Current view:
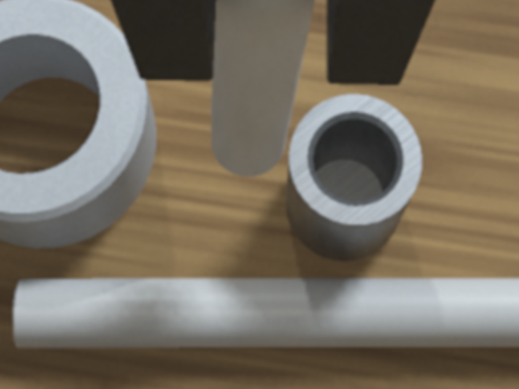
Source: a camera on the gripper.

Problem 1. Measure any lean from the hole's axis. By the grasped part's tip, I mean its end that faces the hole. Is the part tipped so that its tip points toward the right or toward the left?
Its tip points toward the left.
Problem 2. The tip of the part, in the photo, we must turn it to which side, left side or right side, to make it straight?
right
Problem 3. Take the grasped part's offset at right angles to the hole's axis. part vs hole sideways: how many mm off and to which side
16.7 mm, left
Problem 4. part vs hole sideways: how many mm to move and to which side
16.7 mm, right
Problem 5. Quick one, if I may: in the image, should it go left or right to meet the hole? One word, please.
right
